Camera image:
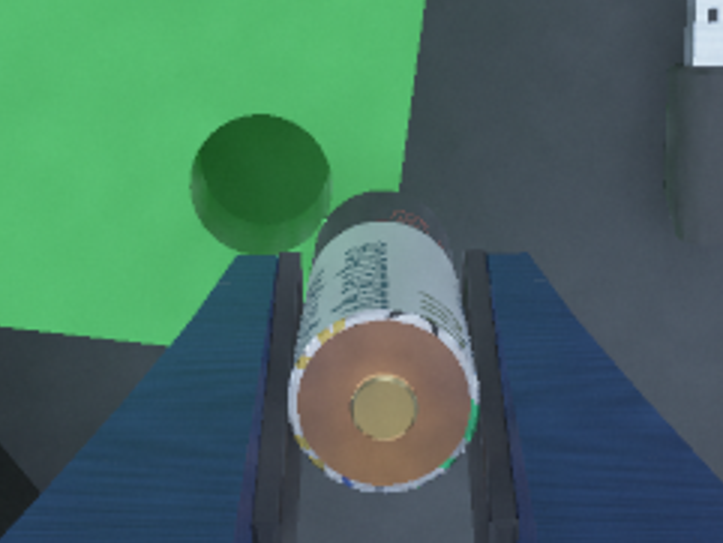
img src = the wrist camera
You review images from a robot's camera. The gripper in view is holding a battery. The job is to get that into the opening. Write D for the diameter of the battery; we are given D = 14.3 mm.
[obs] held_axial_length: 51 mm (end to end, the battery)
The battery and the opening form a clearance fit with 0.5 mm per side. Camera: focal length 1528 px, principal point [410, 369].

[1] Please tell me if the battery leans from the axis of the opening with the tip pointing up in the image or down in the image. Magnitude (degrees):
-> Up, 1 deg
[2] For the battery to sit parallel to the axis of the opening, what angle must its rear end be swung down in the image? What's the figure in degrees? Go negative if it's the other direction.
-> -1
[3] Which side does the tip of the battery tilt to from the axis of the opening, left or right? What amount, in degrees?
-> Right, 3 deg
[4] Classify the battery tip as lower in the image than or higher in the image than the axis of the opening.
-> Lower
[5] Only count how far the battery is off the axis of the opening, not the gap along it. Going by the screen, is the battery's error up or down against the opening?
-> The error is down on the screen.
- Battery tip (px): [382, 256]
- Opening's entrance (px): [261, 185]
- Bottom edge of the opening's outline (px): [263, 255]
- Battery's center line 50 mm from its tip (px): [383, 404]
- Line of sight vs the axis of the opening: 9 deg
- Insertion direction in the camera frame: [-0.07, -0.26, 0.96]
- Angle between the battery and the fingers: 17 deg
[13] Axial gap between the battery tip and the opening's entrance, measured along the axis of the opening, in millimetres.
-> Can't tell exactly from nearly end-on: roughly 0 to 9 mm. A look from the side would settle it.
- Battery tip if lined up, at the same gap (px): [259, 194]
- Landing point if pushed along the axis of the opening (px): [379, 246]
